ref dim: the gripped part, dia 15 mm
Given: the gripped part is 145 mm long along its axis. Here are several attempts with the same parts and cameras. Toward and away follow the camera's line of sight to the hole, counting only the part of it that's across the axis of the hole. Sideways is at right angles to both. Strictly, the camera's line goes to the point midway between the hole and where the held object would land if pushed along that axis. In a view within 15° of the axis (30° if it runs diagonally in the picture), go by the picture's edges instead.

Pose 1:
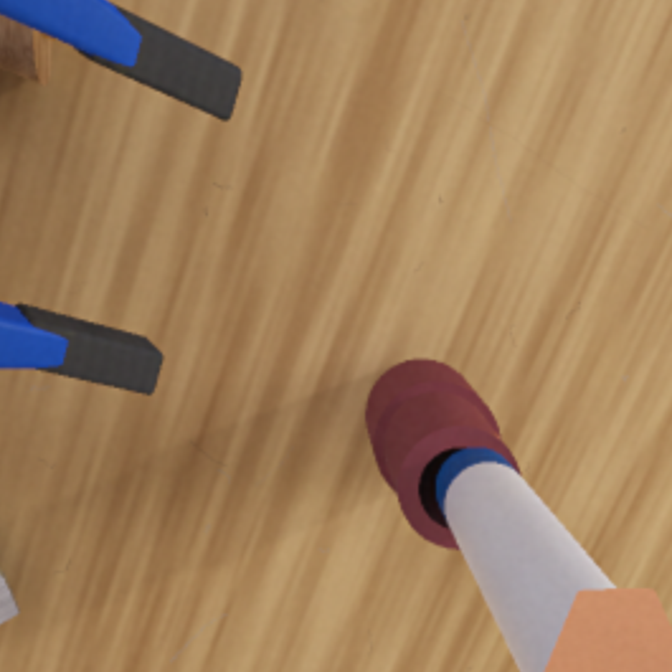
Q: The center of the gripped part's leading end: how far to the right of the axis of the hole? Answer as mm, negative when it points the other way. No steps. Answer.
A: 3
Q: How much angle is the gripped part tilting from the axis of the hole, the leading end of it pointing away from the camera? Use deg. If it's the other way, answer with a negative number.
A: 1.7

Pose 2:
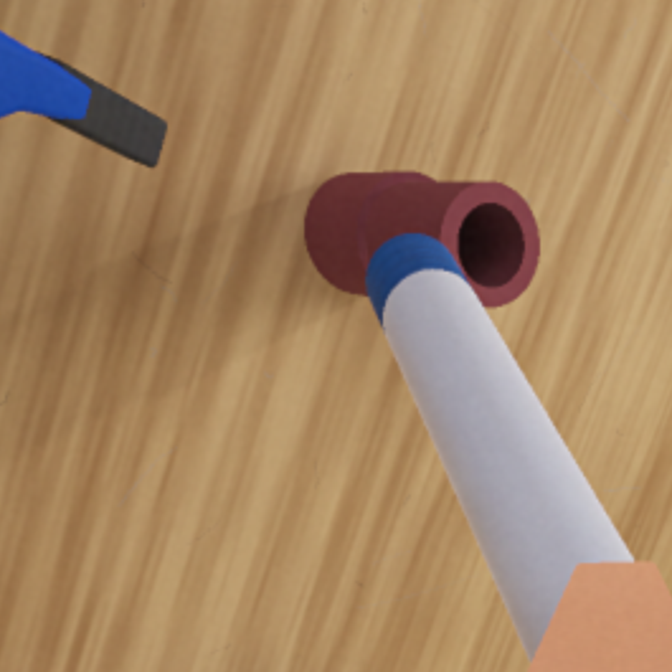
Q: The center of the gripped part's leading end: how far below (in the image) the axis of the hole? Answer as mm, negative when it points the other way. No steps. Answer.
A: 7
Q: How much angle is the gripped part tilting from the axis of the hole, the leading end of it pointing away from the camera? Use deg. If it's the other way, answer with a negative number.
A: 12.5

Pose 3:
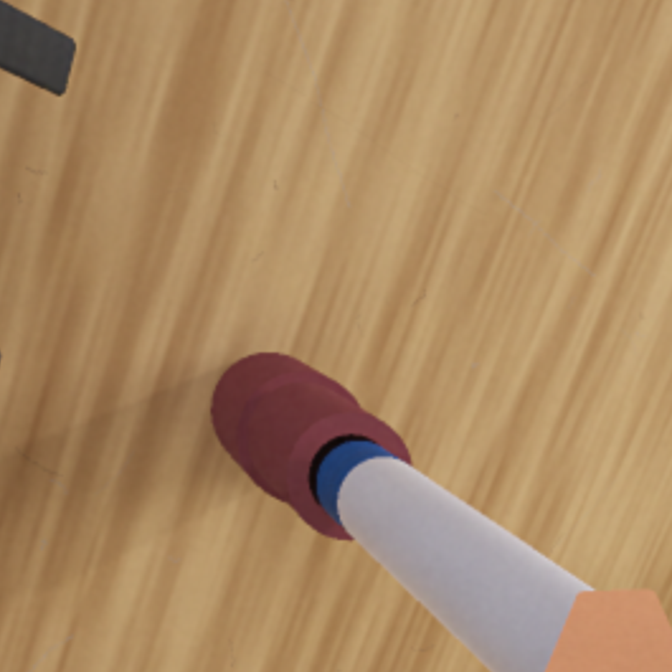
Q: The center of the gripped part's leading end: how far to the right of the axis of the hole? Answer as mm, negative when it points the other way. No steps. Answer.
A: 0
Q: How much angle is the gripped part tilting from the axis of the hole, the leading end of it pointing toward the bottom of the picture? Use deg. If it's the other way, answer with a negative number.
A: 0.0

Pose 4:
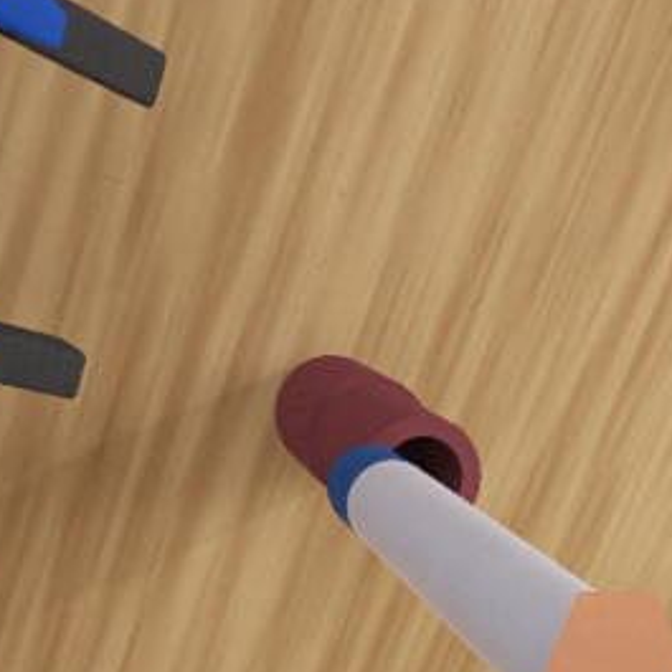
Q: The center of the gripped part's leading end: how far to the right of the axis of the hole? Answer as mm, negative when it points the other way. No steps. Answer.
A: -11
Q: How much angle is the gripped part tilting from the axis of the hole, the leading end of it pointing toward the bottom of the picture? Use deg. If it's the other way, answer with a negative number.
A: 0.5

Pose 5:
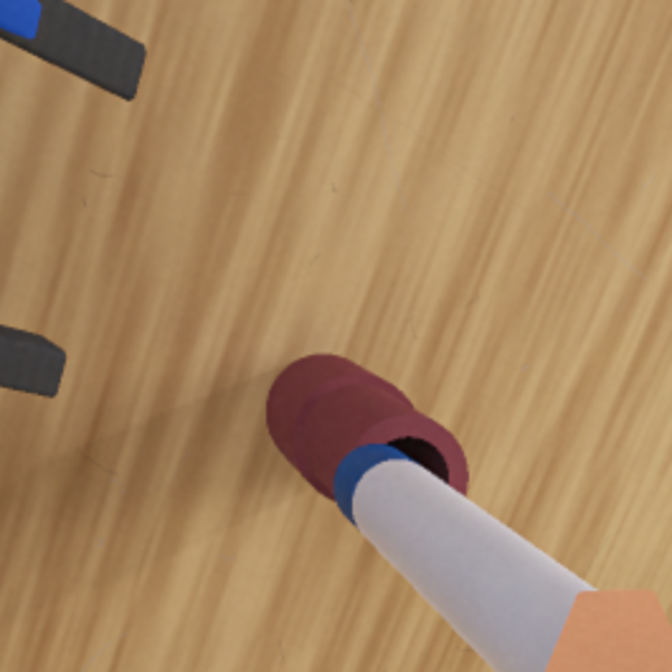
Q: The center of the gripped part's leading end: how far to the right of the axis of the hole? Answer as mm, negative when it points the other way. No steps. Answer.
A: -6
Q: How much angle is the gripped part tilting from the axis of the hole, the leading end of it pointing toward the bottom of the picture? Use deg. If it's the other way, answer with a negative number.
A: 0.5

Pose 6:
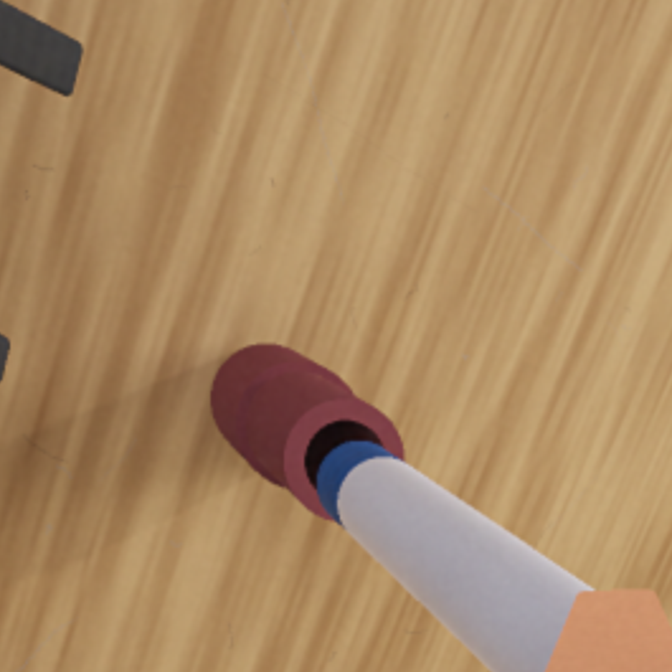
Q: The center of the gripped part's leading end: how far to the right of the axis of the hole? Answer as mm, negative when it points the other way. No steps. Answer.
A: -2
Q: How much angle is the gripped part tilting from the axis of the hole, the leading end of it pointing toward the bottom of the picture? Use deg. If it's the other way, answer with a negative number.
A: 0.1

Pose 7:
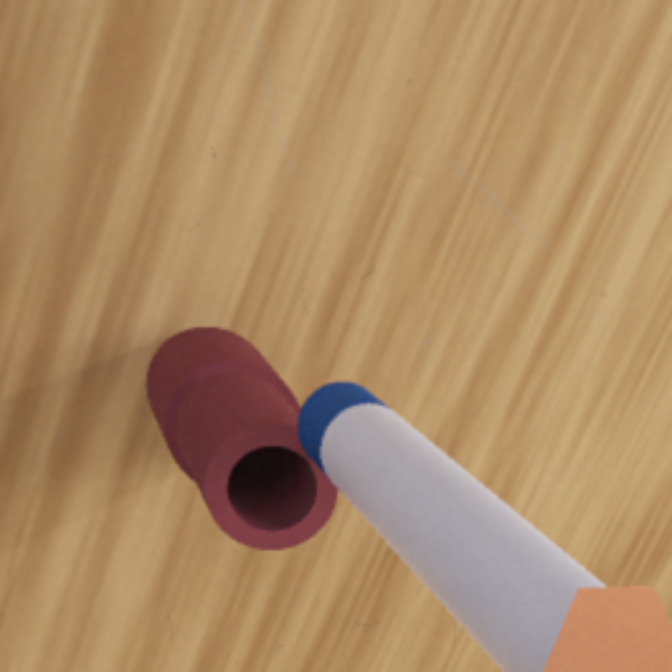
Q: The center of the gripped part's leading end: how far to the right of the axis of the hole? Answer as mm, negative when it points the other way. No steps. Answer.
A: 12

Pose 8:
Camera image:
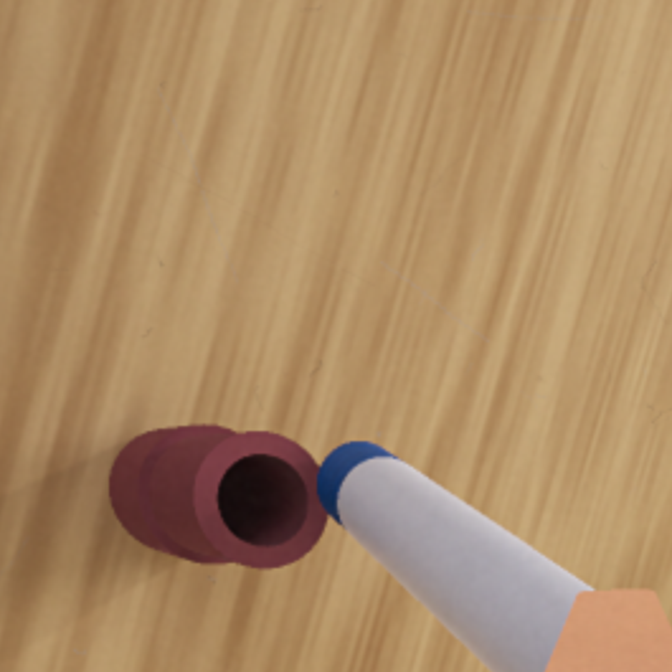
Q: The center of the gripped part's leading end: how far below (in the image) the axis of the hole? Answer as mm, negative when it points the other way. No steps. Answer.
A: -4
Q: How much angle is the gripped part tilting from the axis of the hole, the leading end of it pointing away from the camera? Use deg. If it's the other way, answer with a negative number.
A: 4.7
